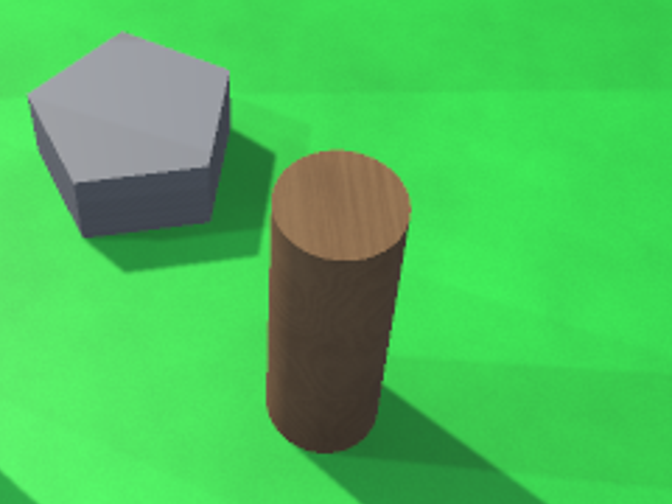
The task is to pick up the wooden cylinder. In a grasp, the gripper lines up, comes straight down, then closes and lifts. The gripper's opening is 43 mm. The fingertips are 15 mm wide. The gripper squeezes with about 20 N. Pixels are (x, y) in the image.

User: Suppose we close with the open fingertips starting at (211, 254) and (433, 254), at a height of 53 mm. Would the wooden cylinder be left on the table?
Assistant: No
